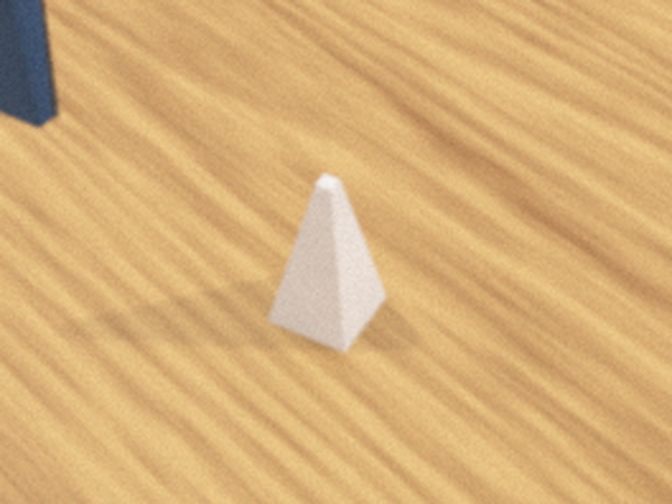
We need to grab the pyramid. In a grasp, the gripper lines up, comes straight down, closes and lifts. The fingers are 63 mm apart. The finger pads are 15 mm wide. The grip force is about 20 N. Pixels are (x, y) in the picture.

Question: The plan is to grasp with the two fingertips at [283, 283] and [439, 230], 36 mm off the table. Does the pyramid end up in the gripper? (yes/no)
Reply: no
